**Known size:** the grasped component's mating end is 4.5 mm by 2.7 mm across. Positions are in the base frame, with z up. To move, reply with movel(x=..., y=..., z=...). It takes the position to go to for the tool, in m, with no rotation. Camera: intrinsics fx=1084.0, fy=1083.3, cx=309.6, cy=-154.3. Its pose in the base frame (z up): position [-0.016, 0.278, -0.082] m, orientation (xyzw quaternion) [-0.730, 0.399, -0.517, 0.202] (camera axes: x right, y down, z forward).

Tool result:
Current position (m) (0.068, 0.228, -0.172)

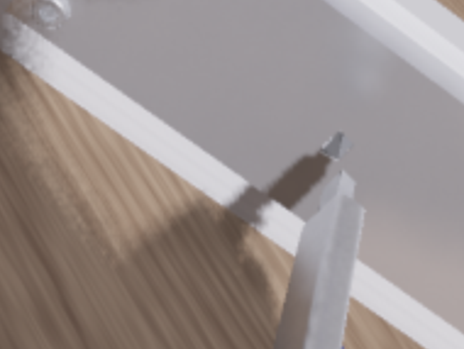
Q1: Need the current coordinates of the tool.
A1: (0.068, 0.228, -0.172)
